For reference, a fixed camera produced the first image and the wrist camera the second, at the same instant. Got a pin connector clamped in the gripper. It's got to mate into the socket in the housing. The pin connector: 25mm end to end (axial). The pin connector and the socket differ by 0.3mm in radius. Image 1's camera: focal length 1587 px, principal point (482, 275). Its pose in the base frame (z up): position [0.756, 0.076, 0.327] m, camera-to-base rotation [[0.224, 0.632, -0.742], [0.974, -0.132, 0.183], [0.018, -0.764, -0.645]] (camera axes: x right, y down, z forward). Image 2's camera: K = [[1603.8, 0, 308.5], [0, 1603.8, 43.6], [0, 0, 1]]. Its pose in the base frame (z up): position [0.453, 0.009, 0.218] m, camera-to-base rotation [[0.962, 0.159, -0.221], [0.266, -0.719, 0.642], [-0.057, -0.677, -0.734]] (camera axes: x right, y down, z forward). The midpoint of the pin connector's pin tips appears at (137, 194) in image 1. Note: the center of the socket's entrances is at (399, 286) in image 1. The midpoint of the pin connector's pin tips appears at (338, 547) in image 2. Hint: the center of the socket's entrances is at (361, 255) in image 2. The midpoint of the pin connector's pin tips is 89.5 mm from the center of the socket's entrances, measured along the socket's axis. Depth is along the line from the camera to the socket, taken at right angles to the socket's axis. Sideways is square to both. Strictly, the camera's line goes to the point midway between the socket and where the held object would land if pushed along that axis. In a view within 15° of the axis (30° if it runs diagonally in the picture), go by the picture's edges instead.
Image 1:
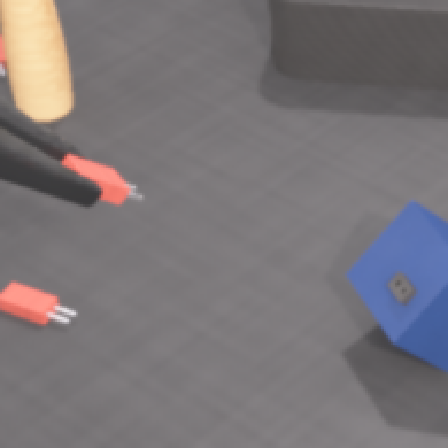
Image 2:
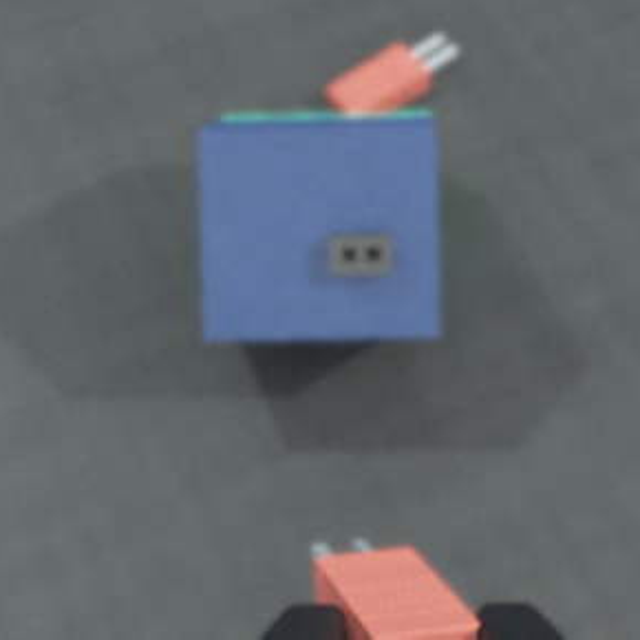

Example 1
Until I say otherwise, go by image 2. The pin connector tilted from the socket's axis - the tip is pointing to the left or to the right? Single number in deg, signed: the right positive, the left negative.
-17

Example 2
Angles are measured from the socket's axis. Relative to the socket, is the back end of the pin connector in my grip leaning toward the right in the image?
Yes

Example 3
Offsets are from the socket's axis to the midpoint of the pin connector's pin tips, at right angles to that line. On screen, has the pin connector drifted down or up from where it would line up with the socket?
Down
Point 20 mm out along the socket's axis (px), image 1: (354, 260)
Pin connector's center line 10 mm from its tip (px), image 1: (111, 185)
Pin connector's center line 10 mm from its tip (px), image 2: (370, 588)
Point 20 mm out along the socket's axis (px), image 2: (357, 276)
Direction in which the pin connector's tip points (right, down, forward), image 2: [-0.24, -0.02, 0.97]
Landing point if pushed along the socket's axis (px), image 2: (360, 345)
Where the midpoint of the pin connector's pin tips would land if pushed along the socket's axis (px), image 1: (370, 318)

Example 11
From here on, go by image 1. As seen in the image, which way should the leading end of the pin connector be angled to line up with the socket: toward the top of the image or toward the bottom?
bottom

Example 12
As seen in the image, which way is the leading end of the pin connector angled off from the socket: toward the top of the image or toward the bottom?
top
